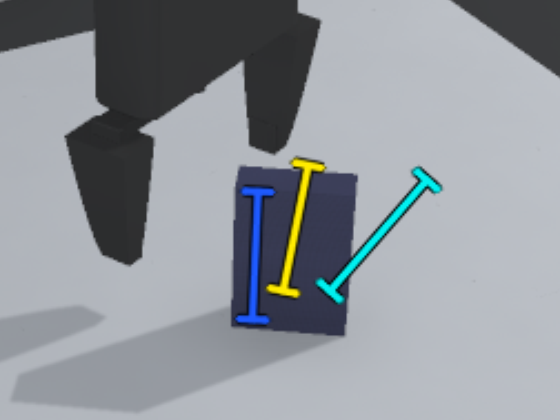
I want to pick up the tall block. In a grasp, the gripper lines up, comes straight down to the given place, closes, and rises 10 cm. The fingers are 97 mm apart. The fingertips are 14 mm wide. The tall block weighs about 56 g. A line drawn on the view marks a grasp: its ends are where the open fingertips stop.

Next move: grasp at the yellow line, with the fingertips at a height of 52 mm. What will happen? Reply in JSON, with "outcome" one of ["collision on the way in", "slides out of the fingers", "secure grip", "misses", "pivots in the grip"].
{"outcome": "secure grip"}
